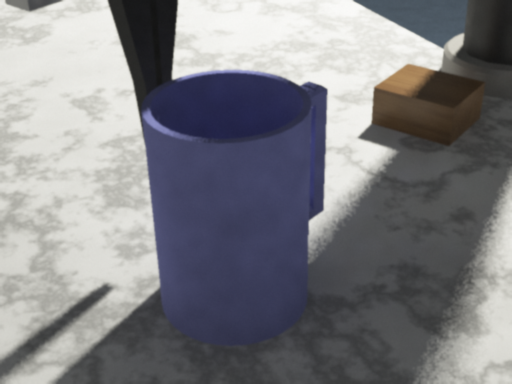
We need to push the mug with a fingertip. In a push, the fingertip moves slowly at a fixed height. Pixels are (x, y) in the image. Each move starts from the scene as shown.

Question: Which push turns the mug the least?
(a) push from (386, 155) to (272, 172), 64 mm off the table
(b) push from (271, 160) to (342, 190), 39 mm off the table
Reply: (a)

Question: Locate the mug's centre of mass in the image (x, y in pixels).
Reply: (241, 211)
